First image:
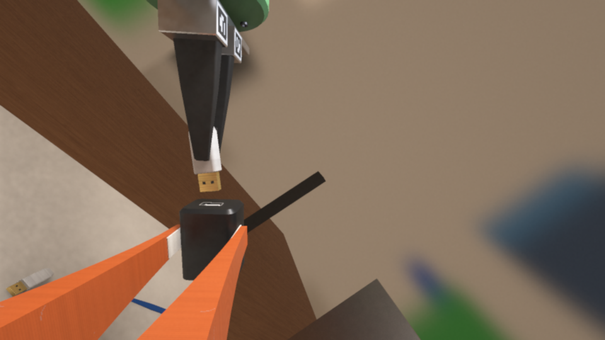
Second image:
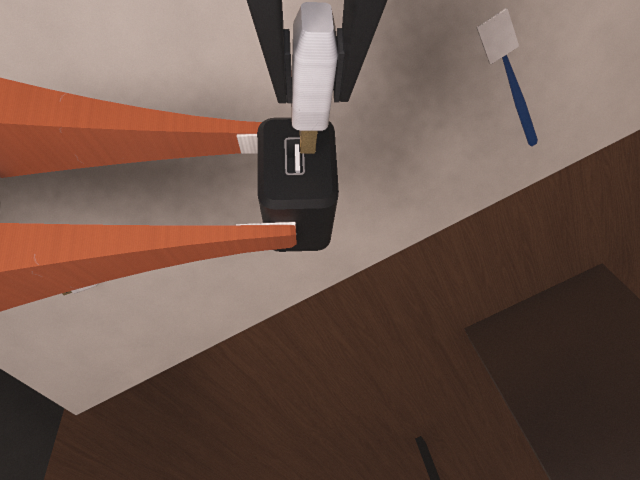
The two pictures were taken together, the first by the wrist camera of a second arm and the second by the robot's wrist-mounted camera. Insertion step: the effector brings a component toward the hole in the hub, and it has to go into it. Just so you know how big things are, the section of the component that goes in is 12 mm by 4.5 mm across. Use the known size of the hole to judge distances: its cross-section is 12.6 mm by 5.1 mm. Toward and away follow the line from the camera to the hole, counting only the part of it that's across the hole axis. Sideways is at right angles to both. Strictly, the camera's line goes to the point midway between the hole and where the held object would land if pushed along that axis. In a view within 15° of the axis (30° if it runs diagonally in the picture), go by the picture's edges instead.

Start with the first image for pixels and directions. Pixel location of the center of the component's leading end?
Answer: (210, 190)
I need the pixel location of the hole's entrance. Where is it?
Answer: (211, 204)
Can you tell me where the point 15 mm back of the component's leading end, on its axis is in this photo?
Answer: (207, 167)
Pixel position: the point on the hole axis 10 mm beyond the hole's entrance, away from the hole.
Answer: (211, 188)
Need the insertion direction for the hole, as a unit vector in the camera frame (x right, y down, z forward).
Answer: [-0.02, 0.99, 0.14]
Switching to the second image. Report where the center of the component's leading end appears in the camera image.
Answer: (307, 138)
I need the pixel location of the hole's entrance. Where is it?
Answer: (294, 156)
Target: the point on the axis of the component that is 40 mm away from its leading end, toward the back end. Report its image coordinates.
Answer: (316, 29)
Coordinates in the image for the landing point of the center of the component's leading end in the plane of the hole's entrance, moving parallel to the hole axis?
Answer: (306, 150)
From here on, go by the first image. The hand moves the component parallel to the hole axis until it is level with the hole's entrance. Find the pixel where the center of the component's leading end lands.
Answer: (211, 202)
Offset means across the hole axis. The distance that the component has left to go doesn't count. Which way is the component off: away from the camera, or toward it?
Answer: away
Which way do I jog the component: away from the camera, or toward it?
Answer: toward
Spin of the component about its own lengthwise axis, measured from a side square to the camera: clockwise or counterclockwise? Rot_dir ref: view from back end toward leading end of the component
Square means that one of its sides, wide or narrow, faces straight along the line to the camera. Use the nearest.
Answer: Clockwise
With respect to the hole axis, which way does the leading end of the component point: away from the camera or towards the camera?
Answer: Towards
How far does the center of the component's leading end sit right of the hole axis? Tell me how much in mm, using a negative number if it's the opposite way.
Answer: -0.2
